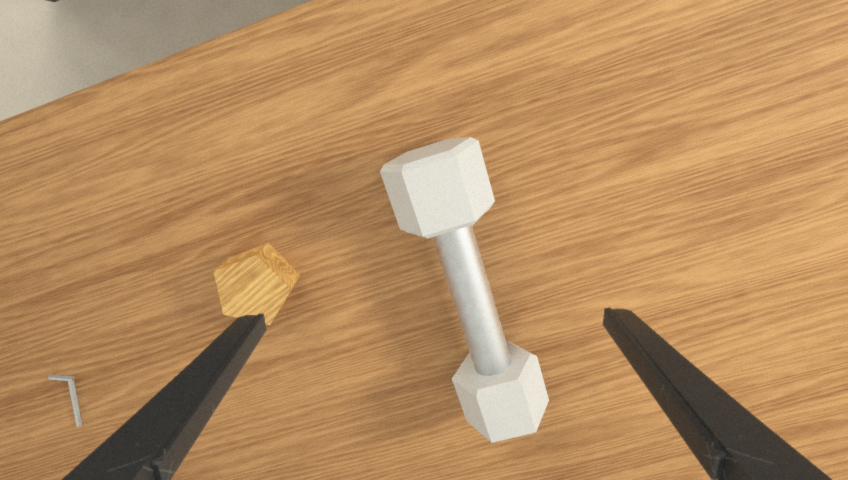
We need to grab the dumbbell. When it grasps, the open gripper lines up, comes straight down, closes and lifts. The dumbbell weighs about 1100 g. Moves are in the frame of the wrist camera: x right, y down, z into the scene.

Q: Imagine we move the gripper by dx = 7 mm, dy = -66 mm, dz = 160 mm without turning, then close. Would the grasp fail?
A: Yes

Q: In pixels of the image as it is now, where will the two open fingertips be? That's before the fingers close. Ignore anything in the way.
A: (376, 150) and (503, 147)

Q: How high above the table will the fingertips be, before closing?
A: 20 mm

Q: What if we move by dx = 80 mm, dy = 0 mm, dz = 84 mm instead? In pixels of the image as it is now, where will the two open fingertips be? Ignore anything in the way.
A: (545, 283) and (727, 280)

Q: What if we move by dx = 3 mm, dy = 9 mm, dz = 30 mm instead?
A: (313, 335) and (569, 330)

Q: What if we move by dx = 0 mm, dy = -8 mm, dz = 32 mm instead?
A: (304, 273) and (558, 268)

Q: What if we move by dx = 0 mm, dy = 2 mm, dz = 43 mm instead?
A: (314, 303) and (547, 299)
